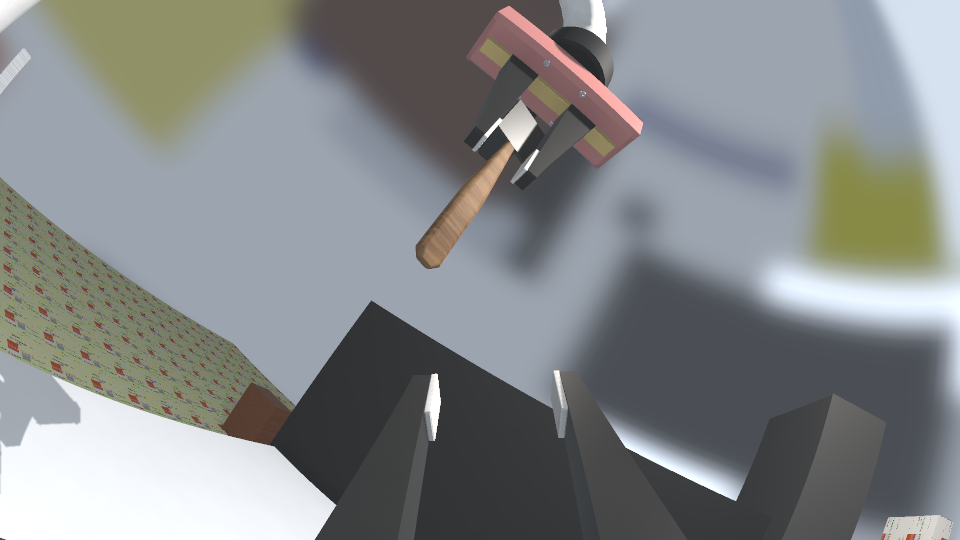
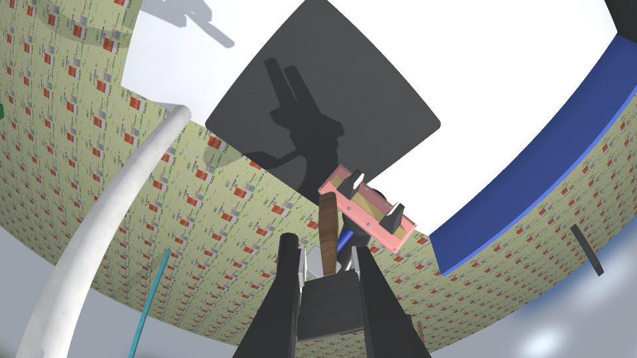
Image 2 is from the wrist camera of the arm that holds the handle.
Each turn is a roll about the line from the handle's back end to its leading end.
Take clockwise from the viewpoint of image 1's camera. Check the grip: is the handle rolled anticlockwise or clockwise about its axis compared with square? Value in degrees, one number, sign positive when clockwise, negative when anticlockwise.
18
